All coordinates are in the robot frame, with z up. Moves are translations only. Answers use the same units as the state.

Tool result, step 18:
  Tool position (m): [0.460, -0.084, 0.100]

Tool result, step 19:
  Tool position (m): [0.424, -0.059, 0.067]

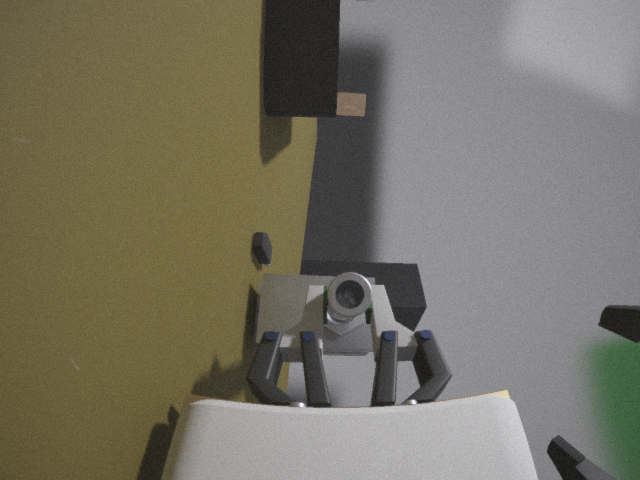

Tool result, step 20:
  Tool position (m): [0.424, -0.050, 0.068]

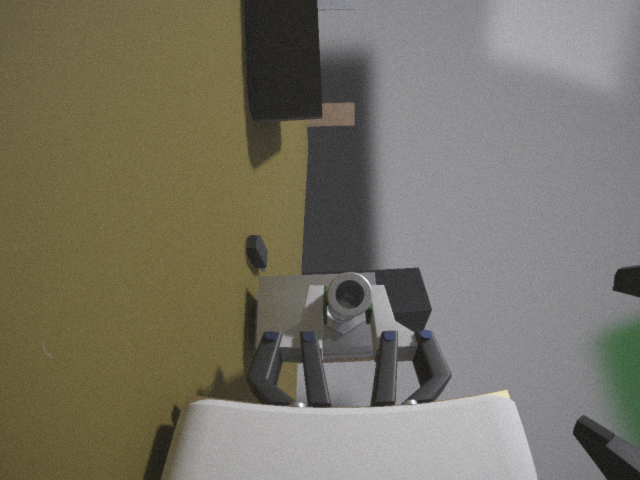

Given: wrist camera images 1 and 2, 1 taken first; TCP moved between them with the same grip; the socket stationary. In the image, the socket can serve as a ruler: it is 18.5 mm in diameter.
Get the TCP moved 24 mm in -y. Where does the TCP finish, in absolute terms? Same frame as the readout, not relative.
[0.424, -0.074, 0.068]

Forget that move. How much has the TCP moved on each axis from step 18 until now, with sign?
[-0.036, 0.034, -0.032]
